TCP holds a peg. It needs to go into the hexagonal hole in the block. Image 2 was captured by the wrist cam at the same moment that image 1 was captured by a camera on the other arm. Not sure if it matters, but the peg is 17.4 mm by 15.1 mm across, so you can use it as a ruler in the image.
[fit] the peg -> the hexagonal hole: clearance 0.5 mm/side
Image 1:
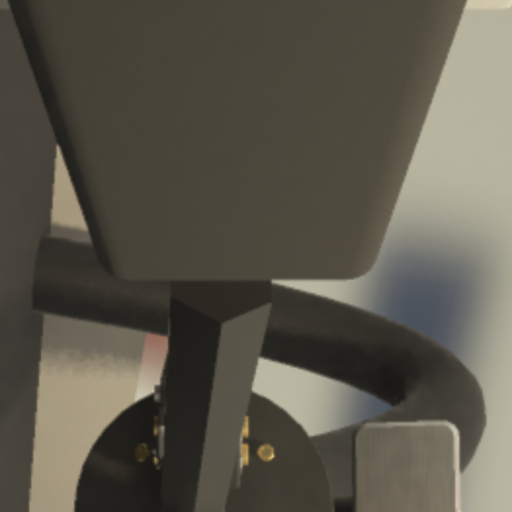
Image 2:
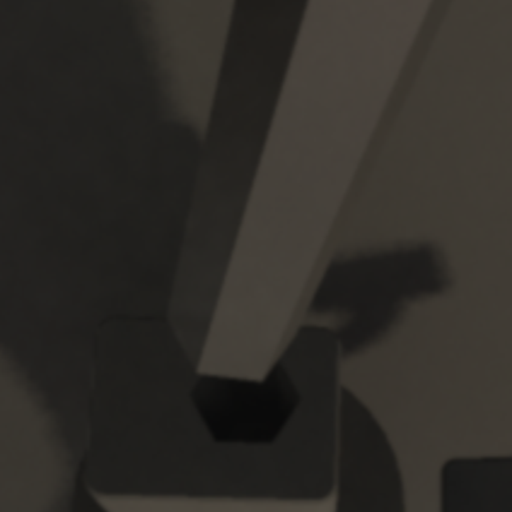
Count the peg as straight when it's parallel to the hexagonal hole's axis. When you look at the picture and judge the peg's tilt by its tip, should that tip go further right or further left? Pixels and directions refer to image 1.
The tip should go further left.
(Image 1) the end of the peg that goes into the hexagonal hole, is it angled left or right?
right
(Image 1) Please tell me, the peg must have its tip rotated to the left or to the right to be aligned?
To the left.
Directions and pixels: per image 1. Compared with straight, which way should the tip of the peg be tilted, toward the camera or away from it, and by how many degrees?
Toward the camera, 12°
